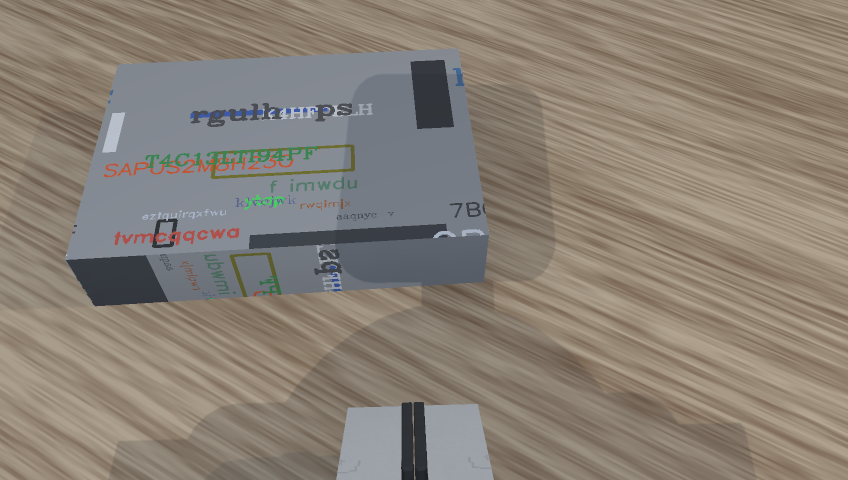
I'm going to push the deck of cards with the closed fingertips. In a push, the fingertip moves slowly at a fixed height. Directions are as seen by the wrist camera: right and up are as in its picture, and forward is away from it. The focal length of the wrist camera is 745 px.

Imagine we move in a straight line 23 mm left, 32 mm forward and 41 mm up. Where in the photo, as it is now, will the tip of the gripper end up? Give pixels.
(307, 199)

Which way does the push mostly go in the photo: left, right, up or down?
up

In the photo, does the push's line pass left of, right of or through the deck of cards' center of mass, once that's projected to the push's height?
Through it

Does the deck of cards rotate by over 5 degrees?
No.
